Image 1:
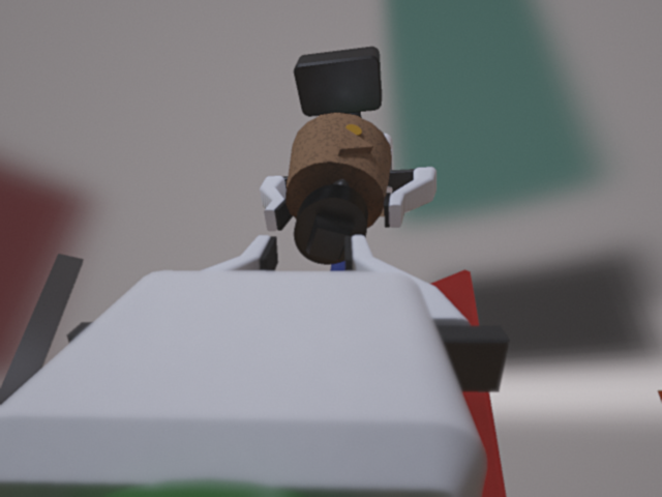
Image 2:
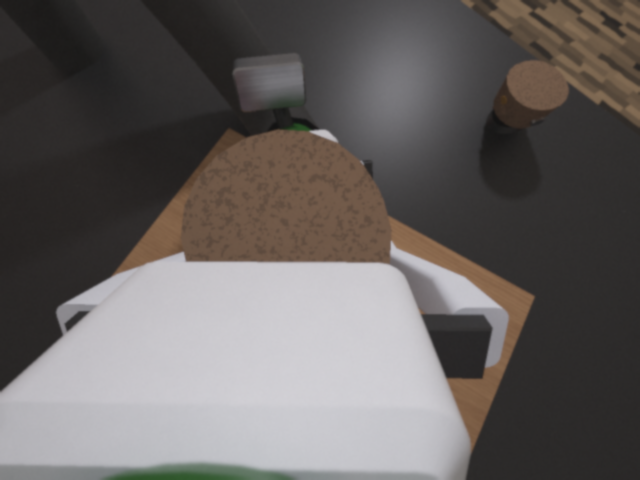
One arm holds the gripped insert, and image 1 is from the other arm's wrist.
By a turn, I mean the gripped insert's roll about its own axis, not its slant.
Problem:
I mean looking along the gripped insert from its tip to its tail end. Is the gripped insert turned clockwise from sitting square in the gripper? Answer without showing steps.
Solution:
yes

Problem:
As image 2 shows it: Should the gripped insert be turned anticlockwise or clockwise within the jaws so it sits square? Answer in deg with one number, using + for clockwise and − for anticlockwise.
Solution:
23

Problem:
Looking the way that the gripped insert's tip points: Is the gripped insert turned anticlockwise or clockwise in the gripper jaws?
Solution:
anticlockwise

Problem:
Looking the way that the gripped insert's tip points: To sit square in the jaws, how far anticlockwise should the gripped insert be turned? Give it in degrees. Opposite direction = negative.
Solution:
-23
